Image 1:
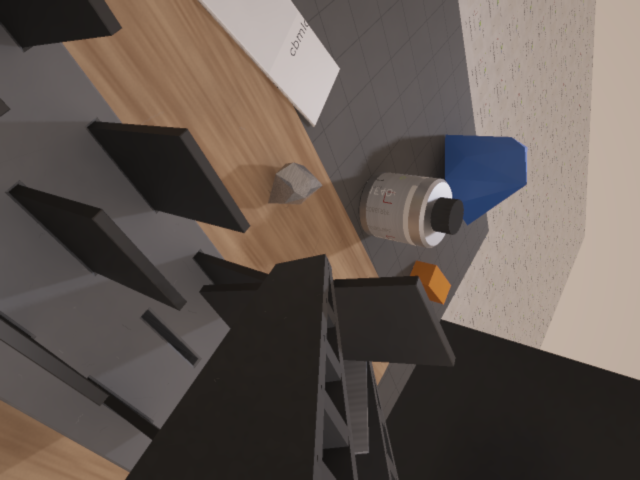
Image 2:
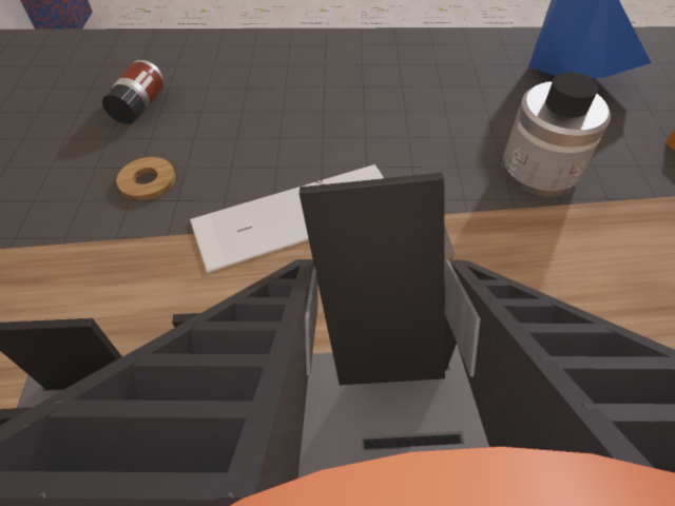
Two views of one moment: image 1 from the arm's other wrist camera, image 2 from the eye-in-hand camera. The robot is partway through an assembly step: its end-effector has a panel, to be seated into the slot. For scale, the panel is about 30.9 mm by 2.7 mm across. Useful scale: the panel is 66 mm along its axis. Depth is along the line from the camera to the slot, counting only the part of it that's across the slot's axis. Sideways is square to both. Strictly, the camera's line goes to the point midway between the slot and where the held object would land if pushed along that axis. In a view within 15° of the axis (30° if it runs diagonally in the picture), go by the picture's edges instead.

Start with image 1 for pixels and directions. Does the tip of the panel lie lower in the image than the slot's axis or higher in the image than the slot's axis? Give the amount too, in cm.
Higher, 1.26 cm
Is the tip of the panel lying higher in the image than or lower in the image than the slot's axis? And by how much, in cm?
Higher, 1.26 cm
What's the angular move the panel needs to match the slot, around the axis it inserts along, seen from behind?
3.5 degrees counterclockwise
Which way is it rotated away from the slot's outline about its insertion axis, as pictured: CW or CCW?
CW
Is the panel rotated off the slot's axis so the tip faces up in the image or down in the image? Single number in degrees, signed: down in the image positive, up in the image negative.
16.0
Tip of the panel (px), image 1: (228, 321)
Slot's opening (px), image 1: (173, 339)
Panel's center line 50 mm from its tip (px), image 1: (374, 323)
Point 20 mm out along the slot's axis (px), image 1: (210, 359)
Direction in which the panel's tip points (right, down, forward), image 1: [-0.84, 0.08, 0.53]
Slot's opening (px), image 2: (412, 440)
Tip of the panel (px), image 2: (391, 378)
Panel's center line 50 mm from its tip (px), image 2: (376, 243)
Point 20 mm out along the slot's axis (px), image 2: (420, 418)
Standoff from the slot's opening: 2.35 cm
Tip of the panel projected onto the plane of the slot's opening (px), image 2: (386, 408)
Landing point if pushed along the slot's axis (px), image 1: (182, 301)
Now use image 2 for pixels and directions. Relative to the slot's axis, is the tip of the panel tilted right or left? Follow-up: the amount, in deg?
Right, 11.4 deg
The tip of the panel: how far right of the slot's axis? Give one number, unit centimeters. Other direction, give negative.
-1.08
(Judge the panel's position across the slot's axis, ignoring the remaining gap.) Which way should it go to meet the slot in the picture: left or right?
Right
